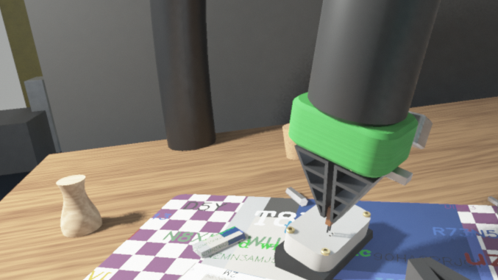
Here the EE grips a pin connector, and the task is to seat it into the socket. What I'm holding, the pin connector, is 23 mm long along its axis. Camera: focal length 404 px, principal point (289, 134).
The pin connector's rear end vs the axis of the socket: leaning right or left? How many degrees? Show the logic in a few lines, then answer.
Leading end at (328, 231)
10 mm back along its center line: (330, 220)
If it were straight, that would be at (330, 221)
The difference has a component of 0.2 px left
At about 1.34 px/mm, that's 0.2 / 1.34 = 0.1 mm
Its rear end leans asin(0.1 / 10) = 1° that way, so its leading end points right
Answer: 1 deg left
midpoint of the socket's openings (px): (331, 234)
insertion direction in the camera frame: [-0.13, 0.89, 0.44]
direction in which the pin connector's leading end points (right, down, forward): [-0.13, 0.91, 0.40]
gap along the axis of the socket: 2.2 mm
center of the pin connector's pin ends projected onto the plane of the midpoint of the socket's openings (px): (327, 233)
